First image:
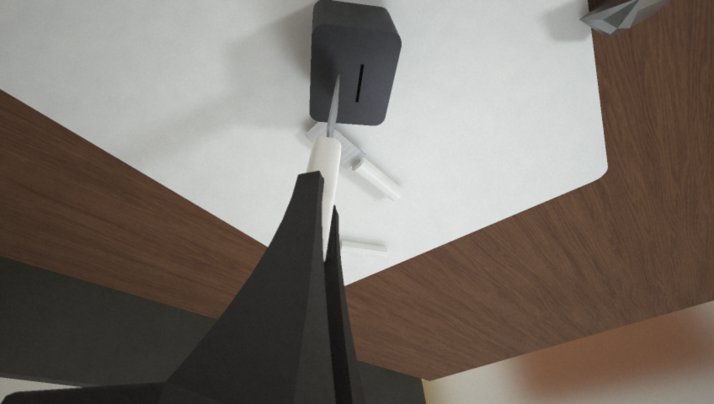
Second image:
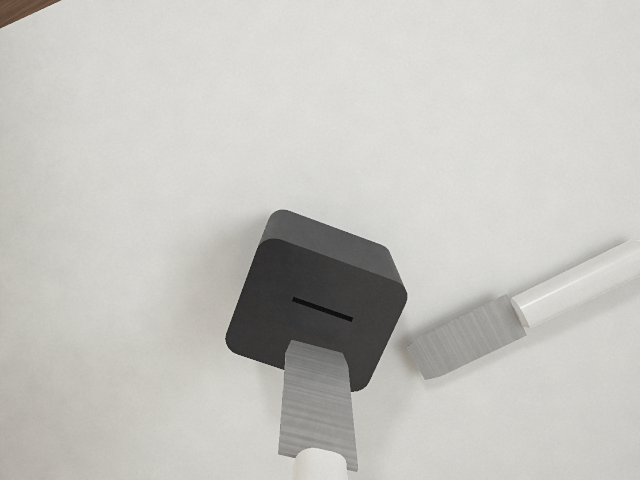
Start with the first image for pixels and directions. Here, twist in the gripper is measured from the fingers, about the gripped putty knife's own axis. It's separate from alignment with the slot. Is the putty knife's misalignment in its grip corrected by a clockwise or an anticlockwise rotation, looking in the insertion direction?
Anticlockwise

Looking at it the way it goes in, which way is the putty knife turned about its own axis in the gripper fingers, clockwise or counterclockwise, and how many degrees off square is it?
18° clockwise

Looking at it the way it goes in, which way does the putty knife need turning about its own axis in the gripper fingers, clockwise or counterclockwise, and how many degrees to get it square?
18° counterclockwise

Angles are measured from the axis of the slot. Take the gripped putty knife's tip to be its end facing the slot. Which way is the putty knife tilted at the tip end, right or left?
Right

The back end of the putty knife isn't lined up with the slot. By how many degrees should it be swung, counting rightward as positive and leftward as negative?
+8°

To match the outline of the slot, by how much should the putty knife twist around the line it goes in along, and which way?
Clockwise, 3°.

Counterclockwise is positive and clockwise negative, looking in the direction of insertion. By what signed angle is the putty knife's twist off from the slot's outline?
+3°

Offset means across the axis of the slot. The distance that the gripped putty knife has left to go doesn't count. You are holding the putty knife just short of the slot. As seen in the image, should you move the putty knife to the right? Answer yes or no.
Yes

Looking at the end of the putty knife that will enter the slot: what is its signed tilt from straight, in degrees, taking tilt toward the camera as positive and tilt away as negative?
2°

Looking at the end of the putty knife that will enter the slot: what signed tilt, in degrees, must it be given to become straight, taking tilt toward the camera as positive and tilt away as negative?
-2°
